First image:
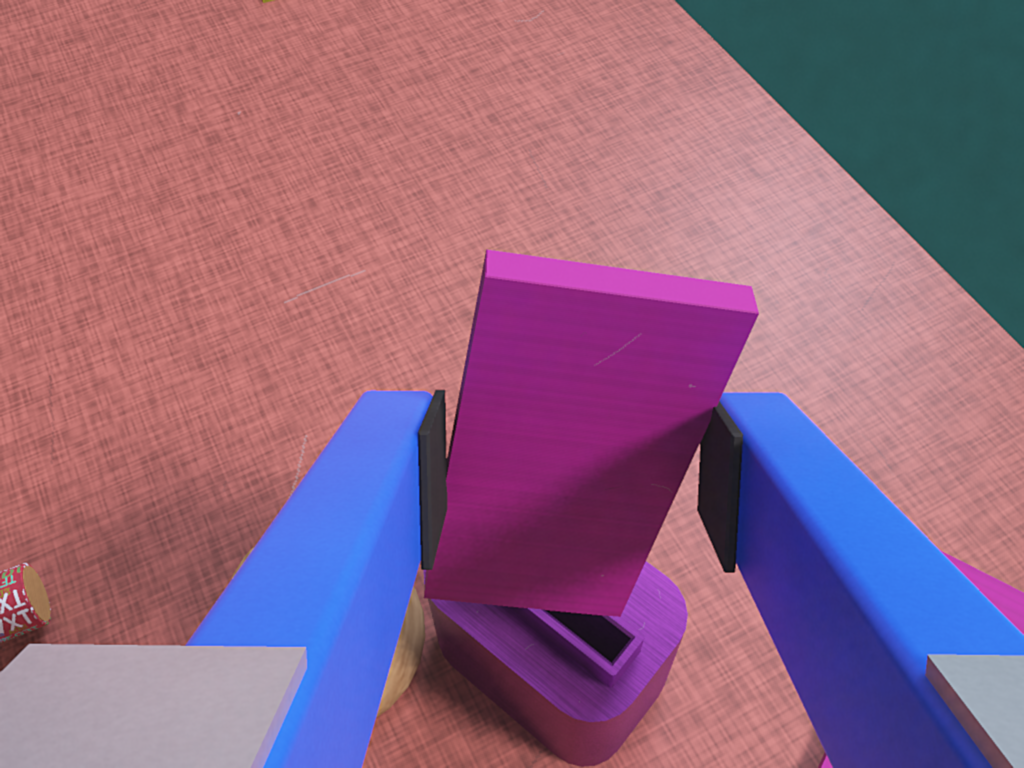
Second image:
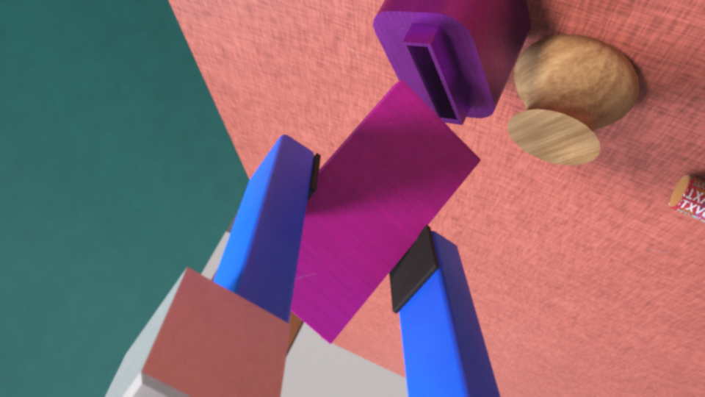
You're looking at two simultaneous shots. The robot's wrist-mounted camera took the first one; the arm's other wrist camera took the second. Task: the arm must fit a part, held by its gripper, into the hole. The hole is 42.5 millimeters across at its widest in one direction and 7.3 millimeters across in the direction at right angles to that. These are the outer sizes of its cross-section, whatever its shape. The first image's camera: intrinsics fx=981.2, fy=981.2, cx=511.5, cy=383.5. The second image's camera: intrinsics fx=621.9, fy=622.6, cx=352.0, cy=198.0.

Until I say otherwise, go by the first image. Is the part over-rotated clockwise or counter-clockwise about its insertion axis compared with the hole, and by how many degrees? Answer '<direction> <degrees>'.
counter-clockwise 39

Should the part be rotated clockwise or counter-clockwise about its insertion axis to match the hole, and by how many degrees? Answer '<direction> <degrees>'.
clockwise 39

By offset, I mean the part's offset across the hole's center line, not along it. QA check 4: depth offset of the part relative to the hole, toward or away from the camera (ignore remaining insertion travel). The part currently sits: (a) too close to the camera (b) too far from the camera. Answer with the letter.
a

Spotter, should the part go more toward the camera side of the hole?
No

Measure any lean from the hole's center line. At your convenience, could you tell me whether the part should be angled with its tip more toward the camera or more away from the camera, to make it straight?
Away

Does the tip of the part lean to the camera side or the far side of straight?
It leans to the camera side, by 12°.

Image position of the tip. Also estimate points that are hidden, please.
[522, 594]

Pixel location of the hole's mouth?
[547, 591]

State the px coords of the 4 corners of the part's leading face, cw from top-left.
[425, 572], [617, 591], [620, 617], [423, 598]

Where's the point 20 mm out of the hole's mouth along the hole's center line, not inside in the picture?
[548, 555]

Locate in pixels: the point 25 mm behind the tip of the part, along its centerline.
[545, 523]

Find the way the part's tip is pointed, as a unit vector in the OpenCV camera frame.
[-0.17, 0.70, 0.70]

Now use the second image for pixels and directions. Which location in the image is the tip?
[438, 121]

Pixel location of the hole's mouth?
[434, 86]

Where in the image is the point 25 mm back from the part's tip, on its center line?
[396, 171]

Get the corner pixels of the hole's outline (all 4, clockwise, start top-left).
[408, 46], [426, 48], [456, 121], [440, 118]

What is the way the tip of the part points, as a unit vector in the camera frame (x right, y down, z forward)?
[0.64, -0.74, 0.19]

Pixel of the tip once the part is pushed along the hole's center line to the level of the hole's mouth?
[454, 87]

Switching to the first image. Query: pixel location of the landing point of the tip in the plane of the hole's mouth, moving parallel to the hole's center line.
[523, 621]
